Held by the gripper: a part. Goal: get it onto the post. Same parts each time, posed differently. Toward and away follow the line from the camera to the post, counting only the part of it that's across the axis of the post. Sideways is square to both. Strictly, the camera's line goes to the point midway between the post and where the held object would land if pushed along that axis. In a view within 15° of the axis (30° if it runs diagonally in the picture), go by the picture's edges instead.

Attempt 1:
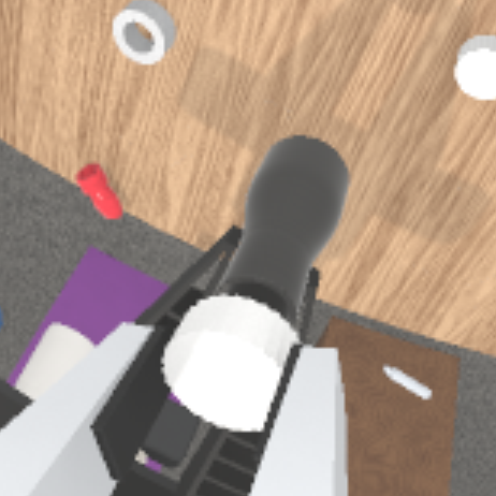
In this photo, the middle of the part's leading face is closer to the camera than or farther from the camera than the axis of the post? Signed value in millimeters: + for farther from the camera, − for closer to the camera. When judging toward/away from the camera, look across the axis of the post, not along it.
-3
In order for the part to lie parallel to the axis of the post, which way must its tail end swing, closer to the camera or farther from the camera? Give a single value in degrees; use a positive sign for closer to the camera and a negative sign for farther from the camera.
-3
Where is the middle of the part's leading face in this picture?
x=242, y=346
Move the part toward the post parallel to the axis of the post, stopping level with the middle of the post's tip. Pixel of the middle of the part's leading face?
x=259, y=298

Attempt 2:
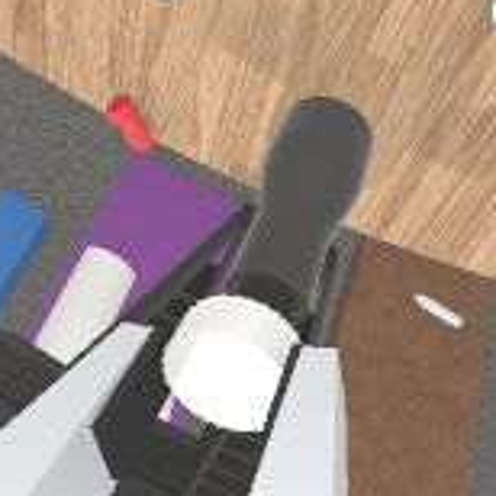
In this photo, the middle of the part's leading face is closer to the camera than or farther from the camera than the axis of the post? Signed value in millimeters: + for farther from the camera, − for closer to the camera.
+2
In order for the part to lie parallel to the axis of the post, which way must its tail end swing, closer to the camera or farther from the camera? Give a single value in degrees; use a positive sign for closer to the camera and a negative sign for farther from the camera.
-12
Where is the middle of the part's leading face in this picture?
x=242, y=346
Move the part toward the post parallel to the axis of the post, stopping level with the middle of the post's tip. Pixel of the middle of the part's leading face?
x=257, y=305

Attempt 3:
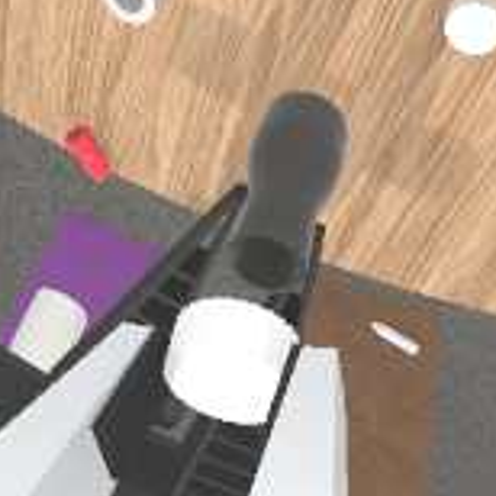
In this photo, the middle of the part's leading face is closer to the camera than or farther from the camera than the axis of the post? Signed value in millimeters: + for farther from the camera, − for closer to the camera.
+3
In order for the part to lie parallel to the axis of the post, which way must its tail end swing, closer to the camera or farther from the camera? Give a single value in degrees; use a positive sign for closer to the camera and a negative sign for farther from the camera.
+6
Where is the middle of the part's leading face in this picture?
x=238, y=339
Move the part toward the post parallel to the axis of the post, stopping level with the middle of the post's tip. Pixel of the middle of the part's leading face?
x=257, y=270

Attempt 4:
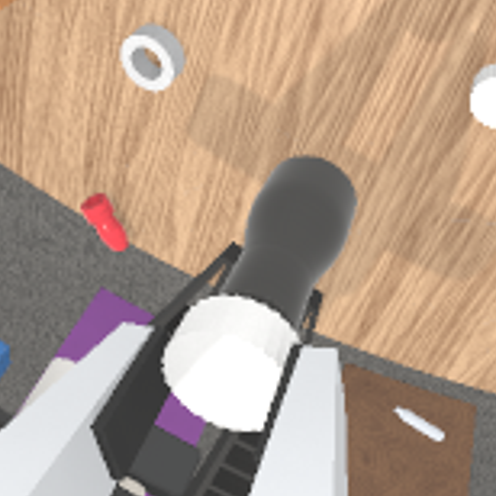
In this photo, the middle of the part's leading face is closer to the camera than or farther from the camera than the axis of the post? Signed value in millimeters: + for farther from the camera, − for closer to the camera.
0
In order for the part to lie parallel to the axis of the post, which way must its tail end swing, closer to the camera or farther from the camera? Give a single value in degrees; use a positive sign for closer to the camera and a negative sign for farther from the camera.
0
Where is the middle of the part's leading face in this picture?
x=242, y=346
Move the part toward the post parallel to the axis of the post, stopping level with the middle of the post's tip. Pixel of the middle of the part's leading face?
x=251, y=326

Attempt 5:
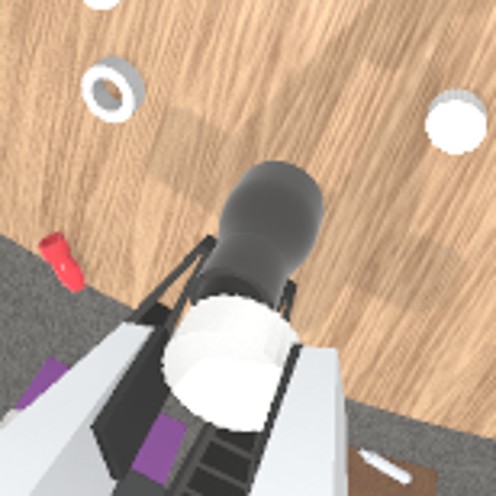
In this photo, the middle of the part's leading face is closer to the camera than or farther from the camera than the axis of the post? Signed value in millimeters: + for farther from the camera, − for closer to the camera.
+2
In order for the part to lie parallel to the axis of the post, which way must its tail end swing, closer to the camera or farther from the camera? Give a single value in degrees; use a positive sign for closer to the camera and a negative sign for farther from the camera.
+7
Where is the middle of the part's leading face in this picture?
x=242, y=346
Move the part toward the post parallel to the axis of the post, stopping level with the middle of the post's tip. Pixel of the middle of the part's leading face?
x=251, y=323

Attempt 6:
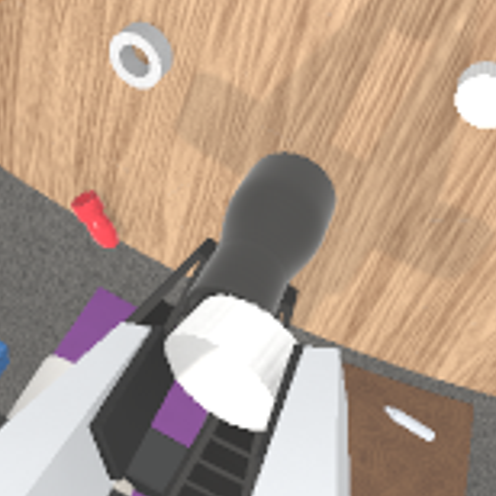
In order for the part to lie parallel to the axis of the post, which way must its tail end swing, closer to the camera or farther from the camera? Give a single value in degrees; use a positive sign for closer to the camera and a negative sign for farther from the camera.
+16
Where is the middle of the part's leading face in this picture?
x=252, y=344
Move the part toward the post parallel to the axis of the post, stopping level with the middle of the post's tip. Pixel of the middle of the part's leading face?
x=260, y=325

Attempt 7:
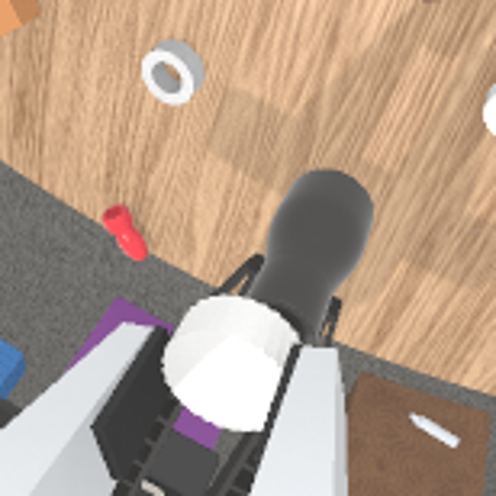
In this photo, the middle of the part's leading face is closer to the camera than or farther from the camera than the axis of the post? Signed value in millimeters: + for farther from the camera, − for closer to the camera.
-4
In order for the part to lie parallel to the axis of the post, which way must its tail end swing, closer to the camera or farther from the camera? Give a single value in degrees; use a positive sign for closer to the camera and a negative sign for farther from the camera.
0
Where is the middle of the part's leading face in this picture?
x=242, y=346
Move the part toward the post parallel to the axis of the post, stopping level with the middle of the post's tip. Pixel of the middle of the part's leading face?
x=260, y=310

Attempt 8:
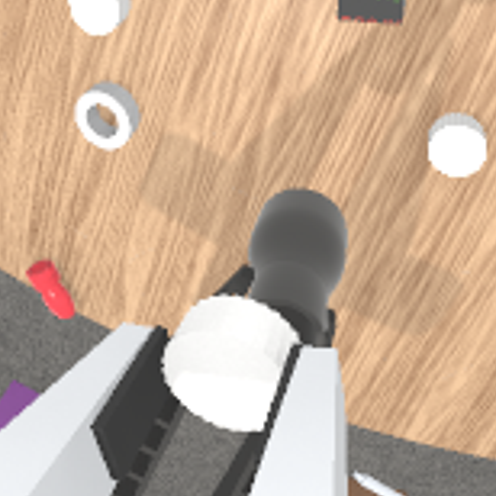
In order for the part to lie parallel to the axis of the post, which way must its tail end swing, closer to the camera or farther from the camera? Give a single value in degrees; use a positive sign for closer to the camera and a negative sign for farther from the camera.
+10
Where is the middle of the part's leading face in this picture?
x=242, y=346
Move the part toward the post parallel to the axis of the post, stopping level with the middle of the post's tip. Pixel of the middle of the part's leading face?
x=247, y=327
